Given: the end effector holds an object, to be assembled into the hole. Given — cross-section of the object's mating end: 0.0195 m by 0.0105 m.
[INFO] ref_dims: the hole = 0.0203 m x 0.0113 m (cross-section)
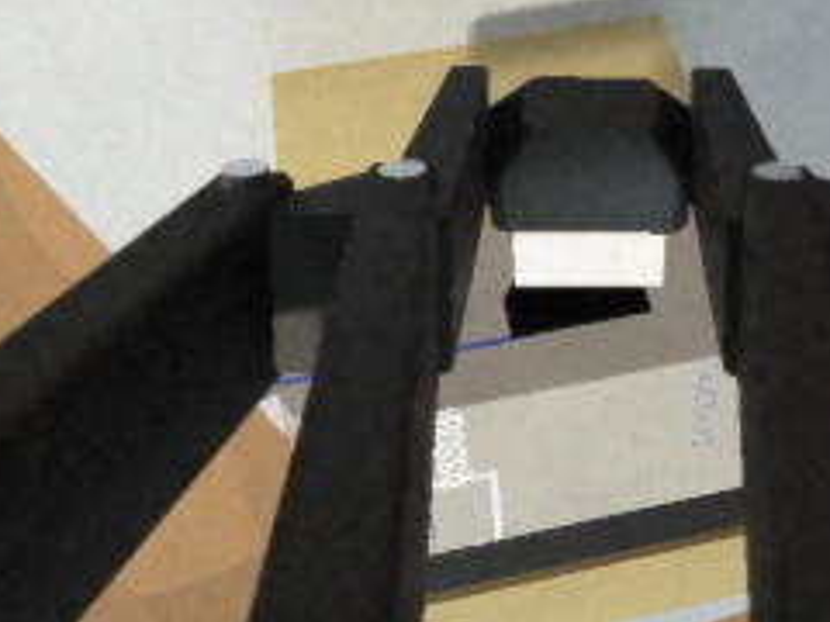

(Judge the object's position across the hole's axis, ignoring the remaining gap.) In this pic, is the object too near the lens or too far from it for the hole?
Too near

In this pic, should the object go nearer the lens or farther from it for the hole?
Farther

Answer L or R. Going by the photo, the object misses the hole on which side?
R

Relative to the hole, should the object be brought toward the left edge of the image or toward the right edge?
It should be brought toward the left edge.

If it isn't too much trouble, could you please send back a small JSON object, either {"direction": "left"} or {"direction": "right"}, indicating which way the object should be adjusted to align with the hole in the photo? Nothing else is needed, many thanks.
{"direction": "left"}

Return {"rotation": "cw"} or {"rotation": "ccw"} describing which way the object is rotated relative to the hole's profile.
{"rotation": "cw"}
